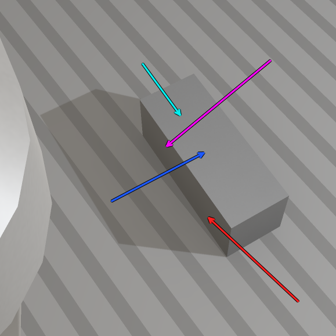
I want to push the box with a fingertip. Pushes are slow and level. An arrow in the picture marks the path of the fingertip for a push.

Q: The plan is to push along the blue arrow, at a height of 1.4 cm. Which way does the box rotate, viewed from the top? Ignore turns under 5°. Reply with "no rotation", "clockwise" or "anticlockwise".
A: clockwise
